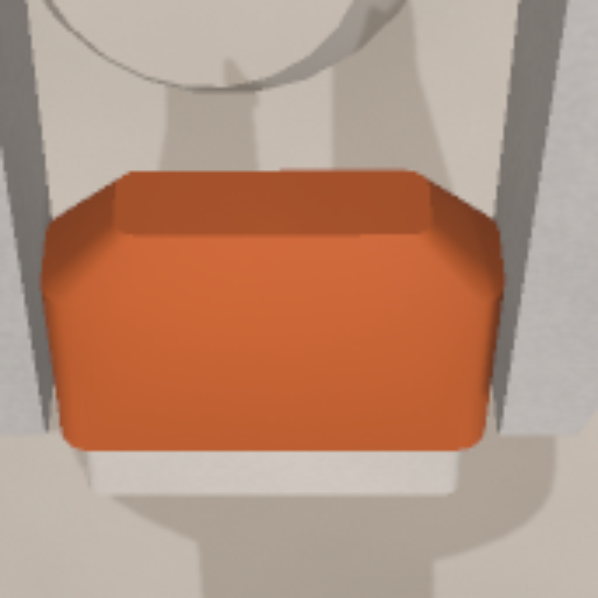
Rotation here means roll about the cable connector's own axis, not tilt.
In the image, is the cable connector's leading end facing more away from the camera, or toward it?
Away
